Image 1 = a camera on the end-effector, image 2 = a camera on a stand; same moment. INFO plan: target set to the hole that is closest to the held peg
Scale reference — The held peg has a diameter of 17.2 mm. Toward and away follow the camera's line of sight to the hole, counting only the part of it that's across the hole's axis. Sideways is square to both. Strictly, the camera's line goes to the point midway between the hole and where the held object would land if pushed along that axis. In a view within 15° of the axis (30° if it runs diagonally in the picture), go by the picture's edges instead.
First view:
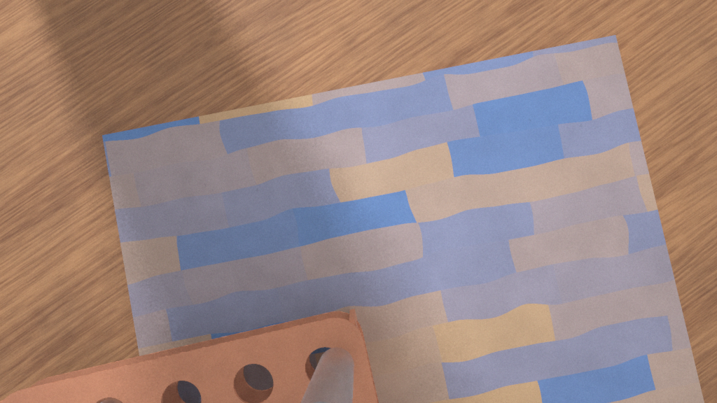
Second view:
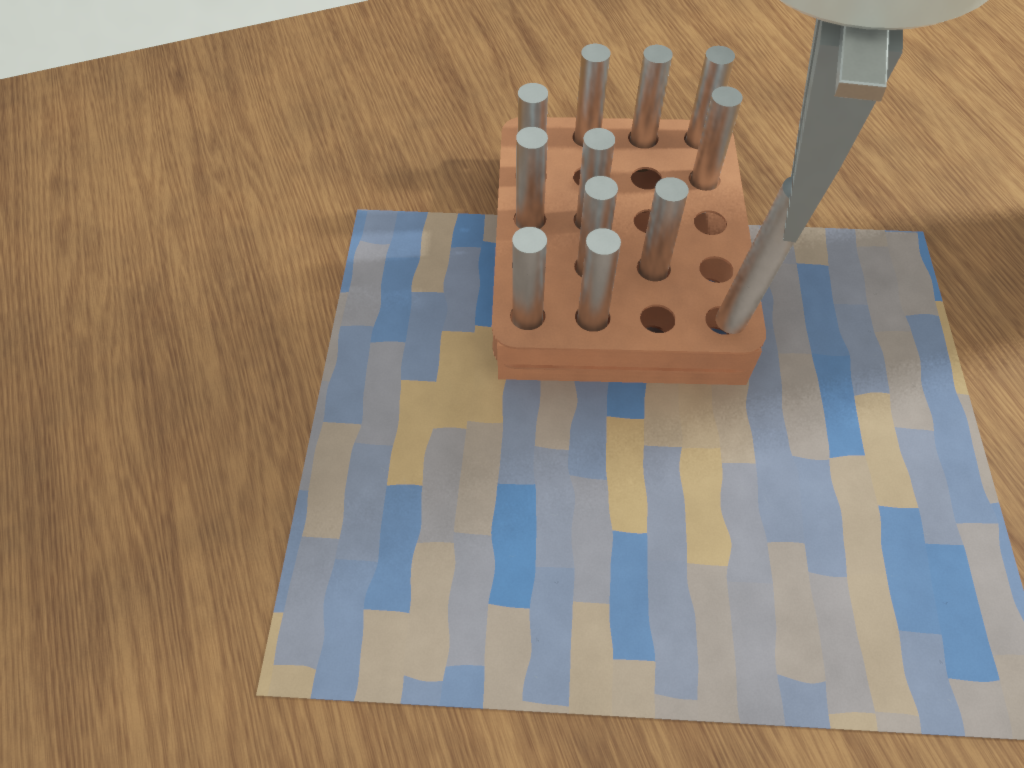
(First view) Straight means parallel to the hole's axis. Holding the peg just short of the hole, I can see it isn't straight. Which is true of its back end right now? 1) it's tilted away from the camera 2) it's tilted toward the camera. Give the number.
2
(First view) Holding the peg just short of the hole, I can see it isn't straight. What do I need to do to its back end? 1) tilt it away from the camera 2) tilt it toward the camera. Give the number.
1
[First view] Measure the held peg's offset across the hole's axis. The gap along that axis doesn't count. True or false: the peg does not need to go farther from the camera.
False
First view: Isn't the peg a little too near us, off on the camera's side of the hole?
Yes
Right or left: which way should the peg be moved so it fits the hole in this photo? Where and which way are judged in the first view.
left
